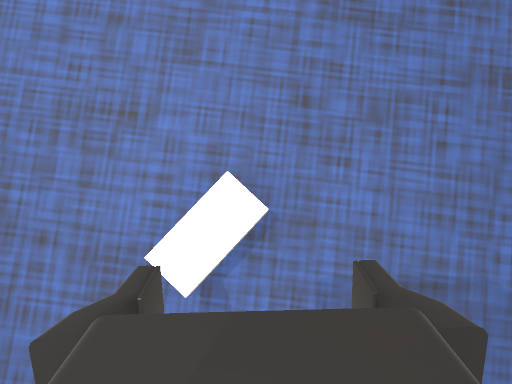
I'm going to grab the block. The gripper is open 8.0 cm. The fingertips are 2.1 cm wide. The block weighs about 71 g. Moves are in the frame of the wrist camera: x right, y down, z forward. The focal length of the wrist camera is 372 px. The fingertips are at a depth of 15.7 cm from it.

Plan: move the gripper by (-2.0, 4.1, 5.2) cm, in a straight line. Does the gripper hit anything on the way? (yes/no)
no

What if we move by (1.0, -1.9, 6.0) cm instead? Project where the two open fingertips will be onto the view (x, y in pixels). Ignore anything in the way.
(205, 229) and (343, 225)
